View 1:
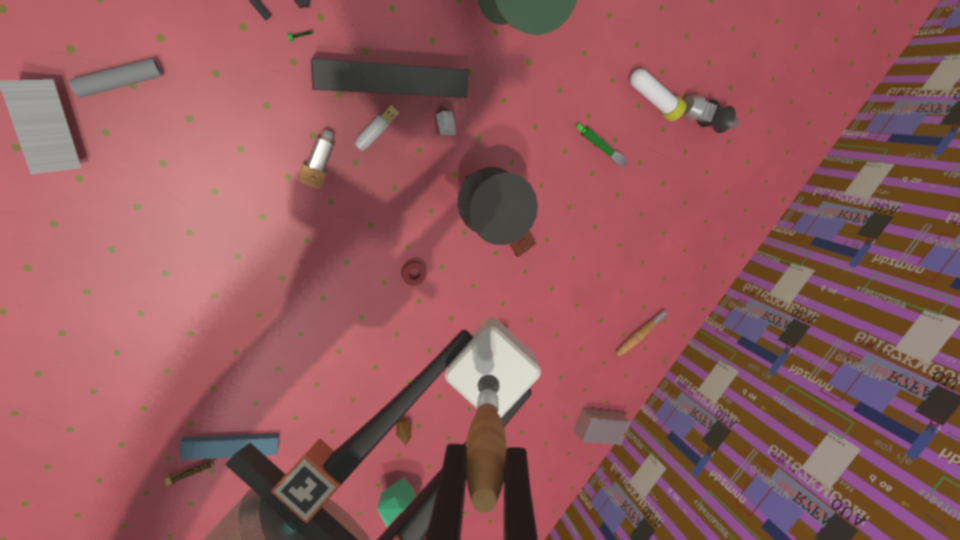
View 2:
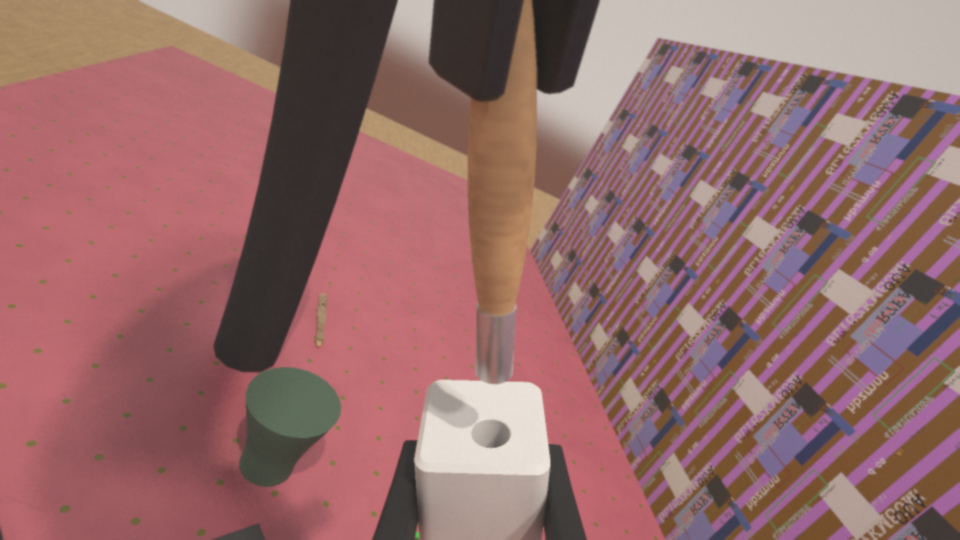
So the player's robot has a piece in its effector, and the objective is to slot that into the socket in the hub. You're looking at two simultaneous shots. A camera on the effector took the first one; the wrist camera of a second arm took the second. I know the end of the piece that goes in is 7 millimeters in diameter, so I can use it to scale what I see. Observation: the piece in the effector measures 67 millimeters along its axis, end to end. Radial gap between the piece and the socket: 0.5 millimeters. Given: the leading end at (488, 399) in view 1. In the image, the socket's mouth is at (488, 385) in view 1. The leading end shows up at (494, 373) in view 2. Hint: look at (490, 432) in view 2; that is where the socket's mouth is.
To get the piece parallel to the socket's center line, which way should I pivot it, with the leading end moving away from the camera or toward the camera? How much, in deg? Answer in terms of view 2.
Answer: 0 degrees
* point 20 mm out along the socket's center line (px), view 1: (487, 402)
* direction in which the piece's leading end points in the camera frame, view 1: [0.03, -0.05, 1.00]
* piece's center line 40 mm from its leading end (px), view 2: (501, 166)
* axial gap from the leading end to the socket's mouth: 15.4 mm
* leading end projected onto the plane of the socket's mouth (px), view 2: (491, 433)
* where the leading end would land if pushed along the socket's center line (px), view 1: (488, 386)
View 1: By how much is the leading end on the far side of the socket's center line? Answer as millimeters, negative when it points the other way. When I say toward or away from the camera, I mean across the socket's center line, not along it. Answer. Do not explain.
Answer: +0.4
